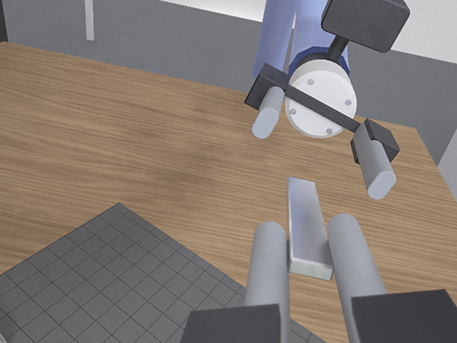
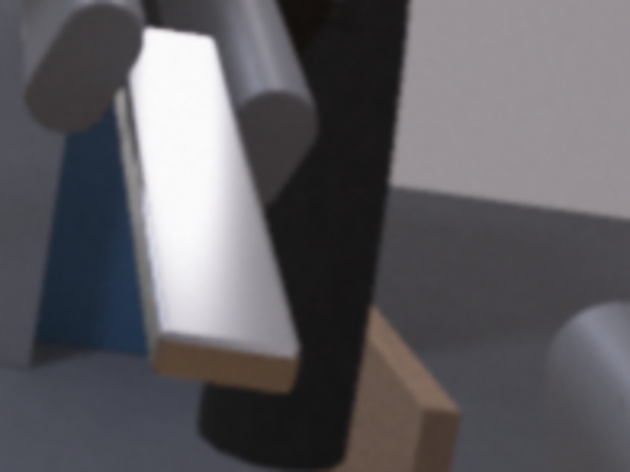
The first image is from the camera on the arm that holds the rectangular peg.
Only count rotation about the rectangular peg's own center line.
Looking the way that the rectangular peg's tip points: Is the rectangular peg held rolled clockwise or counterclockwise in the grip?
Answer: clockwise
